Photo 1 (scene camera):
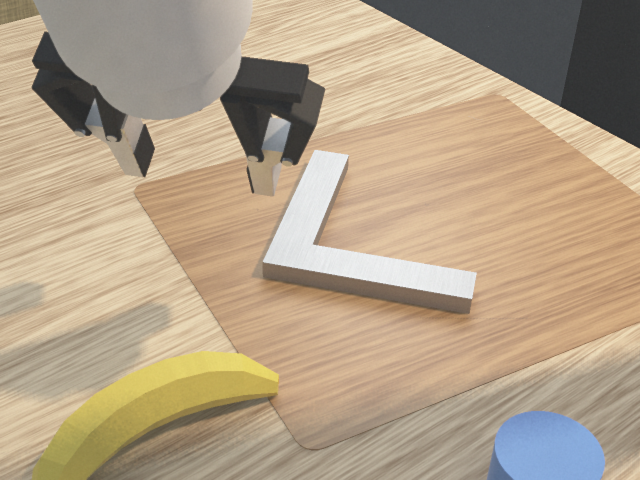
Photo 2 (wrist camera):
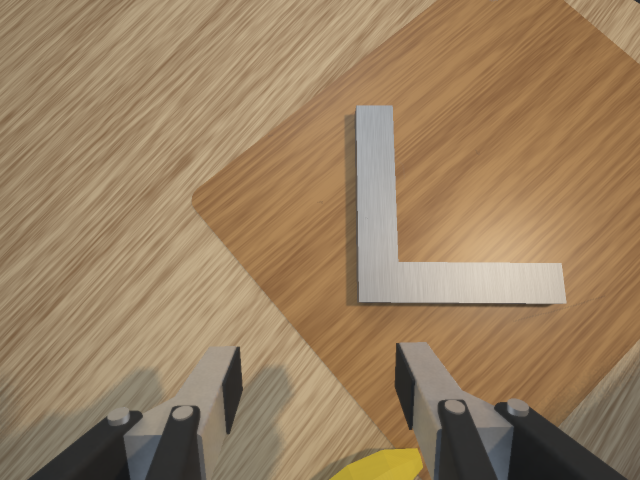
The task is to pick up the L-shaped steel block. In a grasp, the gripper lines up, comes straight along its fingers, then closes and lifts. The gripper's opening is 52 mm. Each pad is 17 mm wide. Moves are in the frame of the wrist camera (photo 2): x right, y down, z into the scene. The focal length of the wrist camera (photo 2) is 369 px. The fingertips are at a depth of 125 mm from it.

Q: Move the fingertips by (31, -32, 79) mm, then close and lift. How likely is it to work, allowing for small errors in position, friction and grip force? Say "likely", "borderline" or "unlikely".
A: unlikely

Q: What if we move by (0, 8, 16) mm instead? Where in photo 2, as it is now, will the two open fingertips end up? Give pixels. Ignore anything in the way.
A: (250, 375) and (386, 372)

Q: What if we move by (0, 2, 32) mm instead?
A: (257, 348) and (380, 345)

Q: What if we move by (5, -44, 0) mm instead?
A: (255, 238) and (408, 236)

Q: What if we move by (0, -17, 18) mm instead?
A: (251, 307) and (385, 304)

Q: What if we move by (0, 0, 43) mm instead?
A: (261, 335) and (376, 333)

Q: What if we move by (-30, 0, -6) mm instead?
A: (144, 375) and (306, 371)

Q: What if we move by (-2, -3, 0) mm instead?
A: (235, 359) and (389, 355)

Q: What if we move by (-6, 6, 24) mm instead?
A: (238, 361) and (367, 358)
